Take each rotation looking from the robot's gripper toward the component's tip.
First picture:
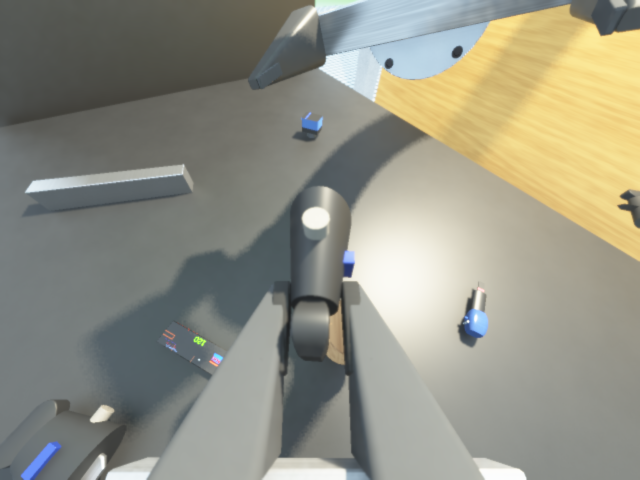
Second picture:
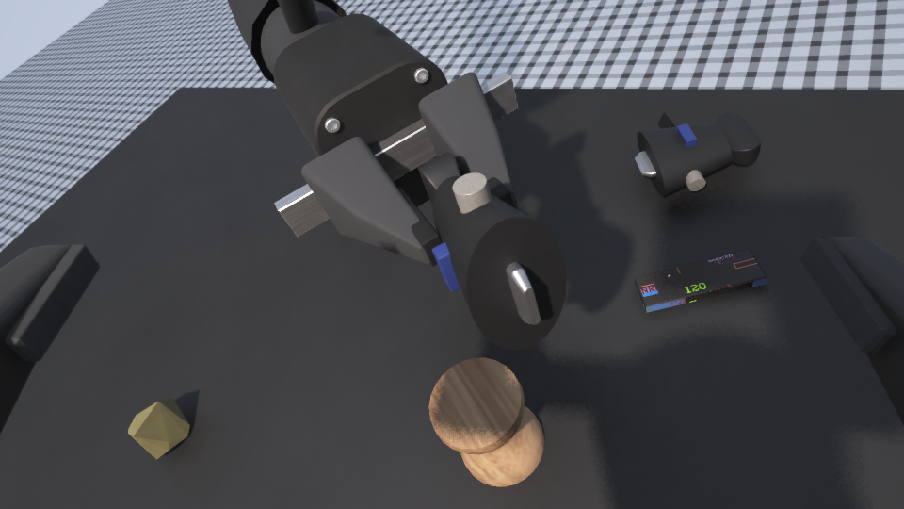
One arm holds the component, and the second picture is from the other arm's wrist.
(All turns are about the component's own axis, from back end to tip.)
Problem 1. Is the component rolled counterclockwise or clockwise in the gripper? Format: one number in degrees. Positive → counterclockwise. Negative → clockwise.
2.5
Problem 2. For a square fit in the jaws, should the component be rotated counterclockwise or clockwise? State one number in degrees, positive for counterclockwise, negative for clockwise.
-2.5
